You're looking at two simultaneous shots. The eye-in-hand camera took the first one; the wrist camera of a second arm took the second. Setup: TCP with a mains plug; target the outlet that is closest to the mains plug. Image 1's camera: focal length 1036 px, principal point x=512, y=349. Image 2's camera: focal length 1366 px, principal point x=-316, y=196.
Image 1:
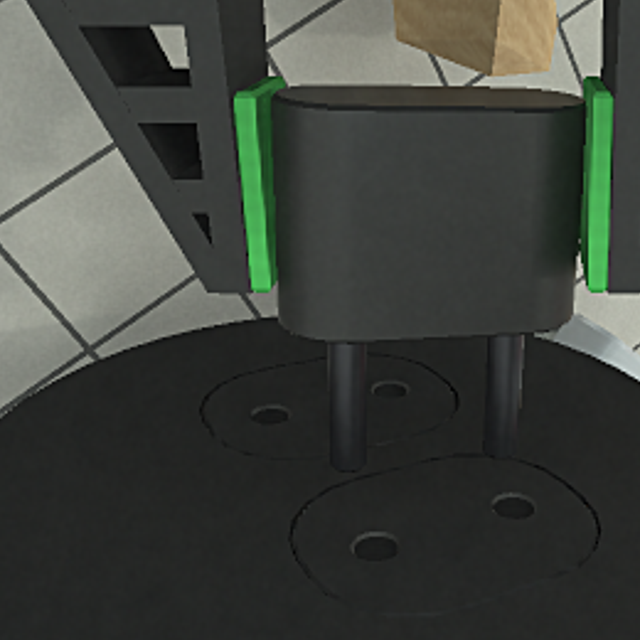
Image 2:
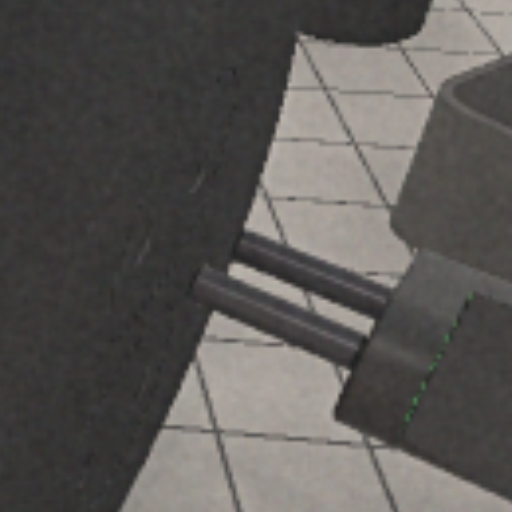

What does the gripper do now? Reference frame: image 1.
Swing the mains plug's back end 3° nearer to the camera, pivoting on its tip. Turn it 16° anticlockwise, as seen from its back end. Shift the mains plug 2.9 mm to the right and 4.9 mm nearer to the camera. Then guide it straight in.
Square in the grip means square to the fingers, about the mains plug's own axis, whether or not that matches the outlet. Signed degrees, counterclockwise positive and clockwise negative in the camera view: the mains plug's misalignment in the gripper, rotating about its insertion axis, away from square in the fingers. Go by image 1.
16°
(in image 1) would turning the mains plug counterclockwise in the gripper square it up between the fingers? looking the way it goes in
no
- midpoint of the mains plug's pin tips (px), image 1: x=425, y=459
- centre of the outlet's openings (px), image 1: x=447, y=525
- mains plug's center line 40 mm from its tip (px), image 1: x=433, y=134
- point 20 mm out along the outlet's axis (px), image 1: x=452, y=378
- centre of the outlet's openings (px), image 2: x=174, y=204
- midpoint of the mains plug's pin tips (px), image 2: x=215, y=261
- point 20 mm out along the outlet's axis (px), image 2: x=348, y=266
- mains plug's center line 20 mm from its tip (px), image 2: x=388, y=334
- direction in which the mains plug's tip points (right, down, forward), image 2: [-0.79, -0.39, 0.48]
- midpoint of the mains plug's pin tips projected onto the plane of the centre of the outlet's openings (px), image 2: x=164, y=242
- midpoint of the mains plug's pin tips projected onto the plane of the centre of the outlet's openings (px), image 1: x=424, y=502
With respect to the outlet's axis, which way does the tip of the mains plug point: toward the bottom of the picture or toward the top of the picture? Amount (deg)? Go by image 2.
up, 3°
